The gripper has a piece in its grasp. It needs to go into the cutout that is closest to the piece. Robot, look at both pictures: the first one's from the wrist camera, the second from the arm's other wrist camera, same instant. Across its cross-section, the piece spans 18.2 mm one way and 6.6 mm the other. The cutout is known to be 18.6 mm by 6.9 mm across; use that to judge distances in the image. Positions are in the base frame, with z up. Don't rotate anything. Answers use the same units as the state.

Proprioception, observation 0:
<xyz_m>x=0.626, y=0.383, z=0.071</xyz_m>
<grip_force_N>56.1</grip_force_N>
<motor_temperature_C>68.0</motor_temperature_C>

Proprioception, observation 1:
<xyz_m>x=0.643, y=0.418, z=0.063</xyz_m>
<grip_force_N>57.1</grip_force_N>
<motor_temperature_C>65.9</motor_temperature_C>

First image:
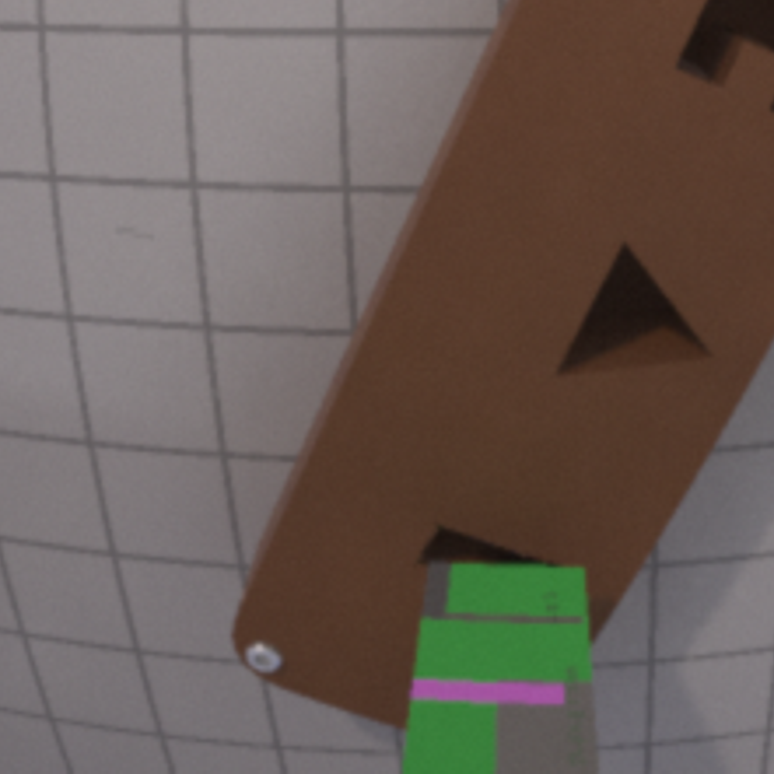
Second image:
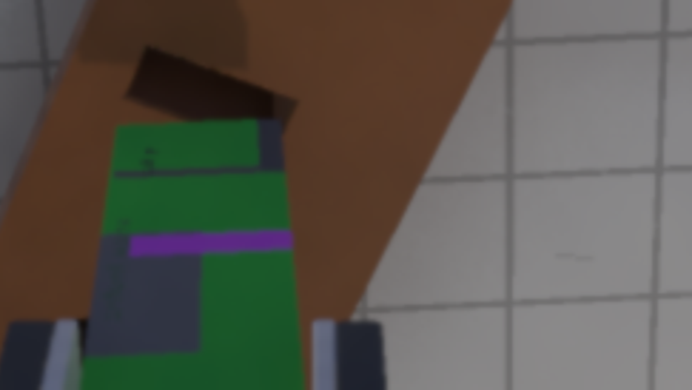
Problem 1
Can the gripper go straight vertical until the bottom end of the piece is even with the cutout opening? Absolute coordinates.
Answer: x=0.643, y=0.418, z=0.057
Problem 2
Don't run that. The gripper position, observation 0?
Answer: x=0.626, y=0.383, z=0.071
